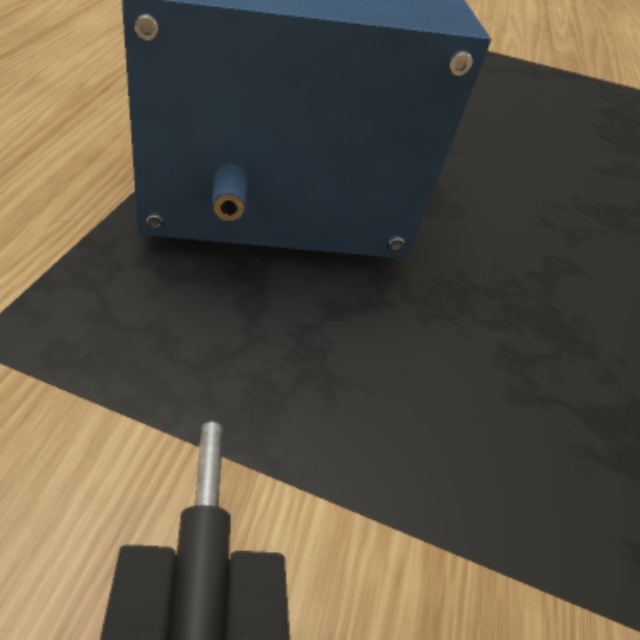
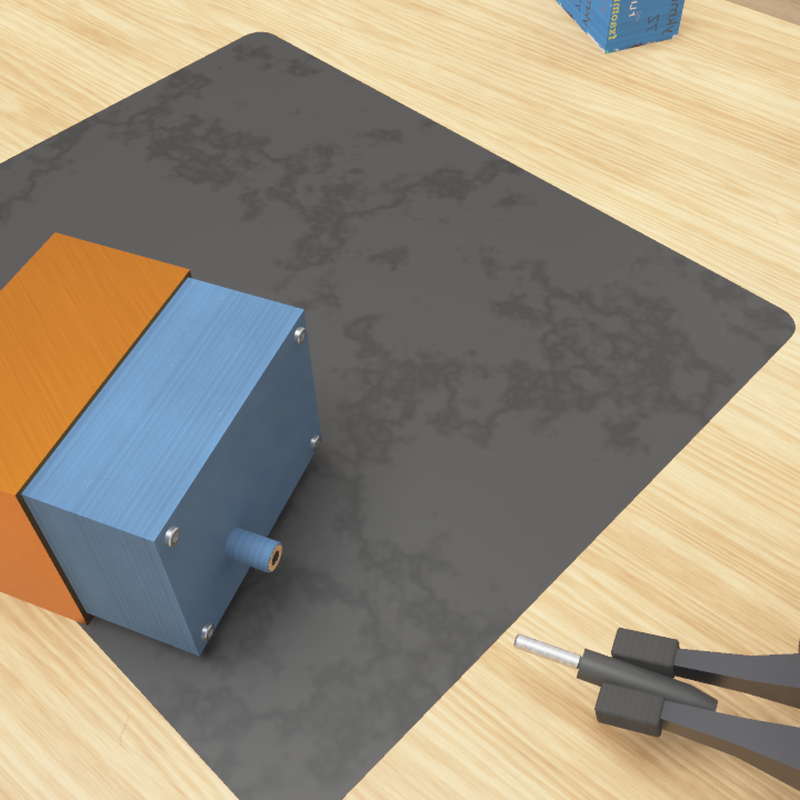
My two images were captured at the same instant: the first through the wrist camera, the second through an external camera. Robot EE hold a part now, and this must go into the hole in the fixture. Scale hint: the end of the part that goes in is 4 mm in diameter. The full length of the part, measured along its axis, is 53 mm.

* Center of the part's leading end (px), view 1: (212, 426)
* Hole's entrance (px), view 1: (228, 207)
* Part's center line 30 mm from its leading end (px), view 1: (200, 591)
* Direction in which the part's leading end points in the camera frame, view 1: [0.02, -0.77, 0.64]
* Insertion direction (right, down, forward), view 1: [0.02, -0.77, 0.64]
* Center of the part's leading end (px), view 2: (515, 640)
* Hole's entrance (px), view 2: (275, 557)
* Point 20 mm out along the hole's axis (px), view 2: (338, 580)
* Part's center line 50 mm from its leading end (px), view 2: (702, 705)
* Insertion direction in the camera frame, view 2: [-0.93, -0.27, 0.26]
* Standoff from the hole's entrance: 71.8 mm
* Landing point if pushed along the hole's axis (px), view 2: (274, 555)
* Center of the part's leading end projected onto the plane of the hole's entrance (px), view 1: (229, 204)
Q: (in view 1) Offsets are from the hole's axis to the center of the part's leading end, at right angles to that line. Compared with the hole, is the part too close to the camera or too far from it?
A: Too close
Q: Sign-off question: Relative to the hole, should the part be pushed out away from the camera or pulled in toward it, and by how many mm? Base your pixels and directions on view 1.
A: Out away from the camera, 1.1 mm
